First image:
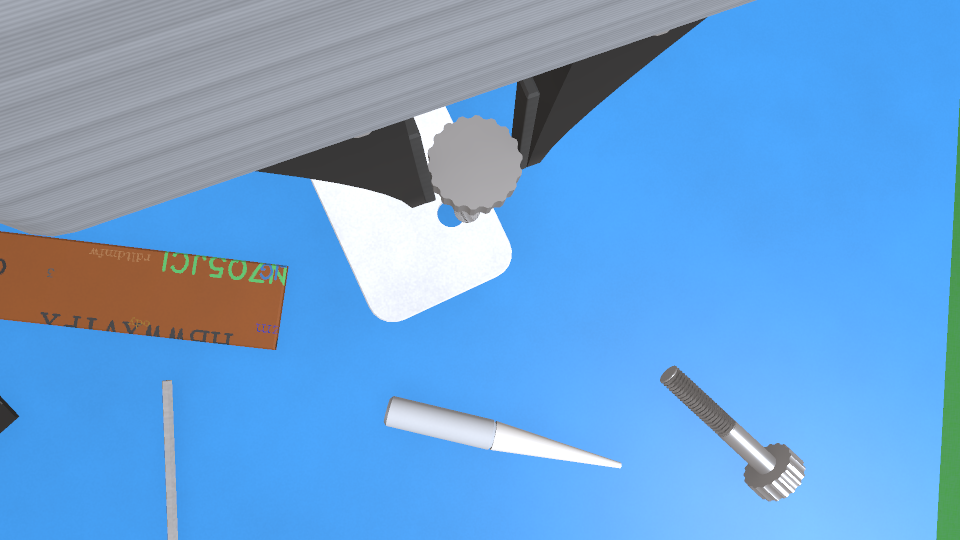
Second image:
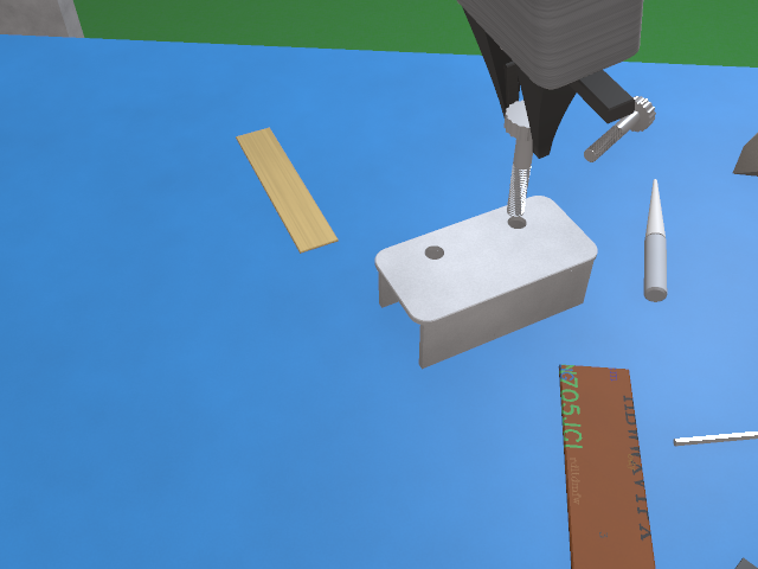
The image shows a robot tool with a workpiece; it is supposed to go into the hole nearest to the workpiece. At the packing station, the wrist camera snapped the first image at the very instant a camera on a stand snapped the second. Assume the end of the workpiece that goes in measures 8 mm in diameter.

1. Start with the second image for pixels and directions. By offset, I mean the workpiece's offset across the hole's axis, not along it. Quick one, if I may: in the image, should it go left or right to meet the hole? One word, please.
right
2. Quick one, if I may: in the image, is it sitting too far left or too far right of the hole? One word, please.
left
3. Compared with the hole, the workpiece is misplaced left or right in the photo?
Left
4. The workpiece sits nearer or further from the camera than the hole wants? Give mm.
Further, 4 mm.
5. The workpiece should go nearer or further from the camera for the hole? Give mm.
Nearer, 4 mm.
